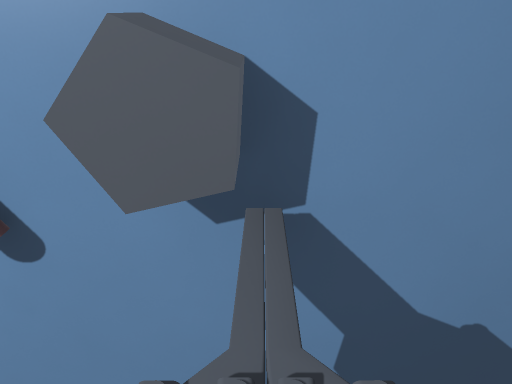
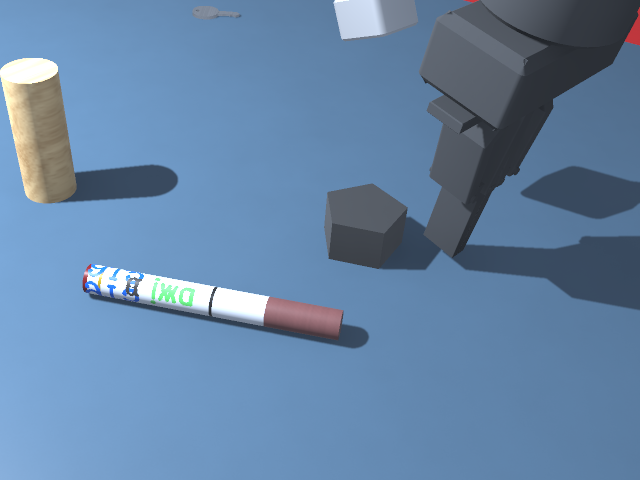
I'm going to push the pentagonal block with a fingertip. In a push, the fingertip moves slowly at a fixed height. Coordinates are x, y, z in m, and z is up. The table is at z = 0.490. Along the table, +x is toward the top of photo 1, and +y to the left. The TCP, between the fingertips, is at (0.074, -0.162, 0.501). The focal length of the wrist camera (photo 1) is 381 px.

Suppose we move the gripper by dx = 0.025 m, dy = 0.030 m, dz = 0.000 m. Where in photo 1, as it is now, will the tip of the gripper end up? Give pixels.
(162, 163)

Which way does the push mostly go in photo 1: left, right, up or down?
left

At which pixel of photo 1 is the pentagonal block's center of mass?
(163, 113)

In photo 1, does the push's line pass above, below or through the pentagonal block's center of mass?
Below it

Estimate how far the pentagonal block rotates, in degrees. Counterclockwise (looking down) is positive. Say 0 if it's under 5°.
-14

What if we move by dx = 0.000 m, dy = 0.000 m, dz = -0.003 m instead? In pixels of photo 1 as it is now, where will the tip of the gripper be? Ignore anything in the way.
(264, 231)

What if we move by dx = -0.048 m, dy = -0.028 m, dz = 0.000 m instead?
(336, 344)

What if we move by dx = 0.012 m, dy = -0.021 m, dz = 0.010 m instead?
(338, 218)
